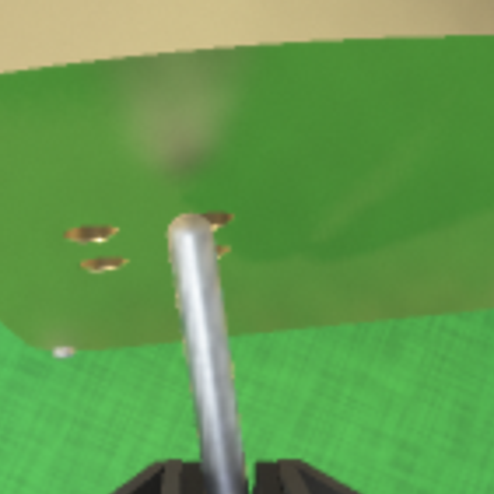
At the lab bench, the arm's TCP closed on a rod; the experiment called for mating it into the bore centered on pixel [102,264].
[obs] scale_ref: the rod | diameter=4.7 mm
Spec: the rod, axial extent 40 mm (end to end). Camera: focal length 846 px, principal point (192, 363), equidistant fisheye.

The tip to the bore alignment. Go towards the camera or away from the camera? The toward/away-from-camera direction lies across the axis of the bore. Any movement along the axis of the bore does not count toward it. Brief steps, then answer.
Tip at (187, 213), bore at (102, 264)
Gap along the axis ≈ 2.4 mm
Pushed straight in, it lands at (184, 190)
Its miss has a component of 64.1 px towards the camera
Scale that way ≈ 2.6 px/mm
Offset = 64.1 / 2.6 = 24.7 mm
Final answer: away

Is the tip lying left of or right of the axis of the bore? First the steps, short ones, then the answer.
Tip at (187, 213), bore at (102, 264)
Gap along the axis ≈ 2.4 mm
Pushed straight in, it lands at (184, 190)
Its miss has a component of 87.1 px right
Scale that way ≈ 8.79 px/mm
Offset = 87.1 / 8.79 = 9.9 mm
Final answer: right

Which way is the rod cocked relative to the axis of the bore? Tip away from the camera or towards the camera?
towards

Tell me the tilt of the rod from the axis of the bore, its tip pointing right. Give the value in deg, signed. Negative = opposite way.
-3
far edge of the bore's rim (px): (104, 270)
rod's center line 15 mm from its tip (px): (208, 360)
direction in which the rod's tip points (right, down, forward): [-0.15, -0.97, -0.20]
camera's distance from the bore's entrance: 10.9 cm
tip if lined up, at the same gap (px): (104, 282)
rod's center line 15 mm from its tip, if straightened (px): (203, 362)
